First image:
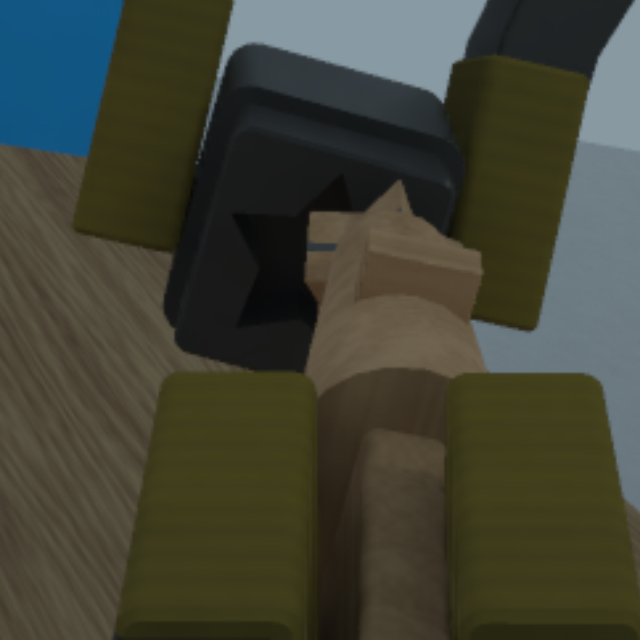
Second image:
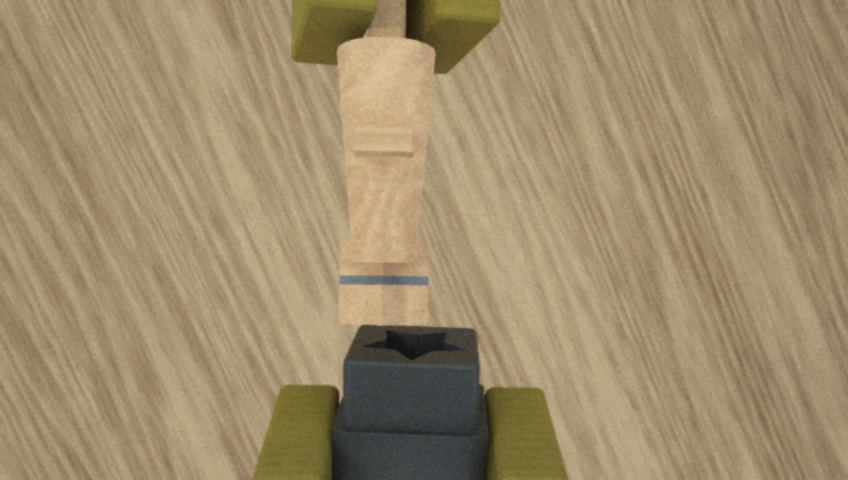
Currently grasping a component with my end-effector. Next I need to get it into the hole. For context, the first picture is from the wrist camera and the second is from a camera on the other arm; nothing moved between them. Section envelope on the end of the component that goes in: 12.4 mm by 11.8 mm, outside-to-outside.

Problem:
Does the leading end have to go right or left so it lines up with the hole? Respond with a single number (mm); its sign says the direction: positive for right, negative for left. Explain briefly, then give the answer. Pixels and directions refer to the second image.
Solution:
Leading end at (383, 323), hole at (414, 343)
Gap along the axis ≈ 3.9 mm
Pushed straight in, it lands at (383, 350)
Its miss has a component of 31.3 px left
Scale that way ≈ 6.86 px/mm
Offset = 31.3 / 6.86 = 4.6 mm
Final answer: 4.6

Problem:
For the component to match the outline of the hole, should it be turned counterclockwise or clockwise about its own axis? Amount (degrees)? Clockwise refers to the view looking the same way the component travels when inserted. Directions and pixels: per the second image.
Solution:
3° clockwise

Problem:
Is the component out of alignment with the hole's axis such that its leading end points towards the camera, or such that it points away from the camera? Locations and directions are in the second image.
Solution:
Towards

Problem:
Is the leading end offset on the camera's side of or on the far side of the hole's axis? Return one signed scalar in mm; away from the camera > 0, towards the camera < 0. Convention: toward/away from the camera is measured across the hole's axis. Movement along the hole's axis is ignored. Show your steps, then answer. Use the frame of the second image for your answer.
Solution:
The second image: leading end at (383, 323), hole at (414, 343)
The first image: leading end at (381, 248), hole at (314, 267)
Let g be the gap along the axis, d the offset away from the second image's camera, and s the offset to the right in the second image
s ≈ -4.6 mm
In the second image it looks 2.7 mm out along the axis: 0.96 g + 0.29 d + 0.01 s = 2.7
In the first image it looks -1.3 mm out along the axis: 0.27 g + 0.93 d - 0.23 s = -1.3
Solving: g = 4.0 mm, d = -3.7 mm
Final answer: -3.7

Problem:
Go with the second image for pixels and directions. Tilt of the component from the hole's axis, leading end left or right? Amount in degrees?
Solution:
1° right
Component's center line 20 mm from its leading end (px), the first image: (380, 383)
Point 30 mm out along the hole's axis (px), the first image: (318, 388)
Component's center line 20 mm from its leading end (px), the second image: (385, 184)
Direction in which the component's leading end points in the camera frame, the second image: [-0.01, 1.00, -0.07]
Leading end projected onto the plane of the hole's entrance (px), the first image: (379, 235)

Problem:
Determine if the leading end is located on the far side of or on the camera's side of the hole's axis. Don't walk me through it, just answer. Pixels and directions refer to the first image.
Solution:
Camera's side

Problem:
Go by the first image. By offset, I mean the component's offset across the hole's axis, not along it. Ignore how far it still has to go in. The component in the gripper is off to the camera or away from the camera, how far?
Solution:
To the camera, 2.1 mm.
